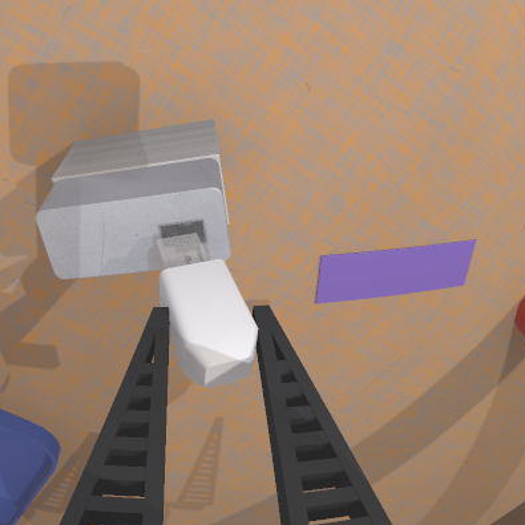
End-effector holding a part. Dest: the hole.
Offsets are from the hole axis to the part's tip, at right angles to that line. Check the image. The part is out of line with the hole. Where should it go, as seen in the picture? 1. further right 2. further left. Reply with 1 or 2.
1

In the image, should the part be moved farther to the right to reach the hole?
Yes

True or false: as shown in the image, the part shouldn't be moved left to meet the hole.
True

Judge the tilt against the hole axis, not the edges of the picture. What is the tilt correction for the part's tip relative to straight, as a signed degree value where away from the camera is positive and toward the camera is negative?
+10°

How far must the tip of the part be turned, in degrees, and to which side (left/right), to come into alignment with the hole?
18 degrees, right

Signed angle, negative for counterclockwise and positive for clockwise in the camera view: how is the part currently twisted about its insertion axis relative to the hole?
9°
